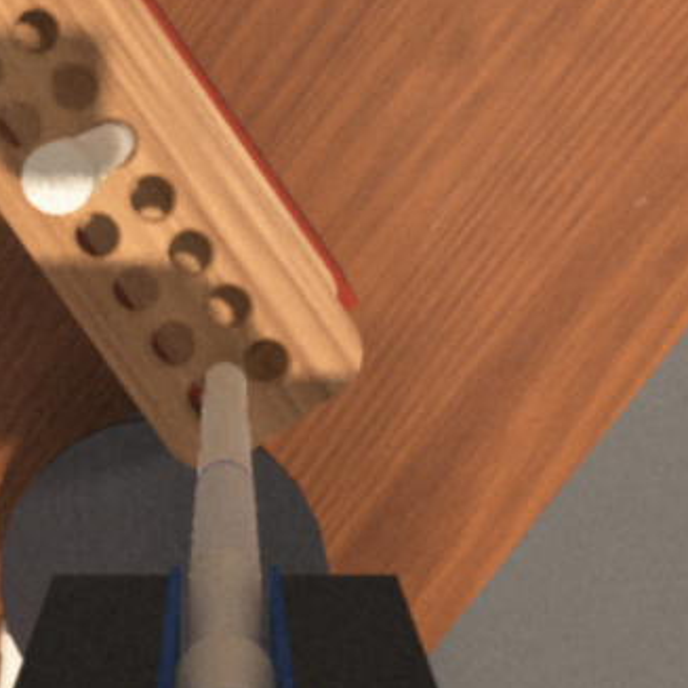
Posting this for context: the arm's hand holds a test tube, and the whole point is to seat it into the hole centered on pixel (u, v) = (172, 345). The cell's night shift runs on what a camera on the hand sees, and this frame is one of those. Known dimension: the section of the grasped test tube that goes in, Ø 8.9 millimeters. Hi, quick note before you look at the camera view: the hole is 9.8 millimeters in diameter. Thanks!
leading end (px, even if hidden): (225, 381)
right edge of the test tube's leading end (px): (243, 383)
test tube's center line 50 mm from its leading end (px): (225, 504)
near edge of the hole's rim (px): (175, 324)
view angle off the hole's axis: 21°
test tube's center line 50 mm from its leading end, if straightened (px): (221, 519)
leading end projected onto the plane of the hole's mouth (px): (225, 376)
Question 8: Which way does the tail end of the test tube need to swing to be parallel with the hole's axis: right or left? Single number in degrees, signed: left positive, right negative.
0
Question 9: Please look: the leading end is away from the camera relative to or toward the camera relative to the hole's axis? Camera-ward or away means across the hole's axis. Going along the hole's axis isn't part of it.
away
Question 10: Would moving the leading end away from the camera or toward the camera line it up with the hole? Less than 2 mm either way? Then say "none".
toward
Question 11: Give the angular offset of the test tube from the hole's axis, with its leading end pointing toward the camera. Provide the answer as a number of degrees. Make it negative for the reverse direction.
-3
